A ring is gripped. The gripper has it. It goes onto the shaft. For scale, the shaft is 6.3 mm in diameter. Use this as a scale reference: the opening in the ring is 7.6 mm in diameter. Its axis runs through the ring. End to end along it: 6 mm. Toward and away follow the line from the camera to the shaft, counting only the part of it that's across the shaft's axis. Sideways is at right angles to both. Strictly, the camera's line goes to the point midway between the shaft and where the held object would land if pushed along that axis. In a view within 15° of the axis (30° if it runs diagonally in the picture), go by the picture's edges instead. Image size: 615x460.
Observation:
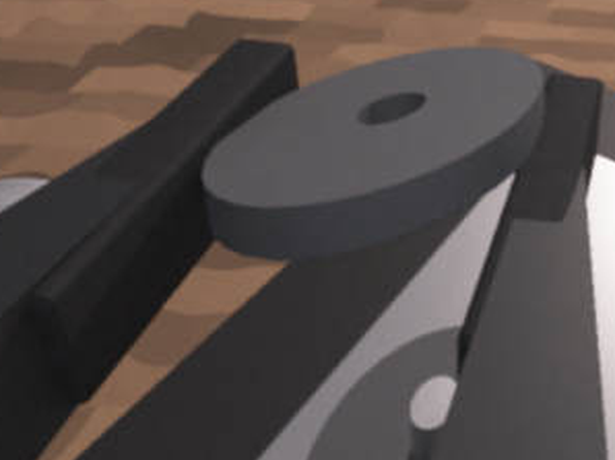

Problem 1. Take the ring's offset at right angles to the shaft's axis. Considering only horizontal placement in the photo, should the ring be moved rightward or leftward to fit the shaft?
It should be moved rightward.
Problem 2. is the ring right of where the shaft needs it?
no
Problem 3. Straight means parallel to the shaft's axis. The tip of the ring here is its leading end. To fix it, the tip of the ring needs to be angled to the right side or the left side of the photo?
It needs to be angled to the left side.
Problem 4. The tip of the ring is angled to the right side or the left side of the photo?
It is angled to the right side.
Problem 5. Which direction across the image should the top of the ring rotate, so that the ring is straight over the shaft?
Right
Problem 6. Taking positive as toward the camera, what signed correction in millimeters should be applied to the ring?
+4.9 mm
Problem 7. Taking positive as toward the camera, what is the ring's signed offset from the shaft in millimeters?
-4.9 mm
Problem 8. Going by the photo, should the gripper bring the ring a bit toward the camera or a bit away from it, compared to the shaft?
A bit toward the camera, 4.9 mm.
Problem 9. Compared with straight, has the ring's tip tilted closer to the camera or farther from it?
Closer to the camera.
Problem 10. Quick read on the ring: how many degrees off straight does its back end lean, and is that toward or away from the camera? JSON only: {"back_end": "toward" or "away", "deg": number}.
{"back_end": "away", "deg": 18.7}
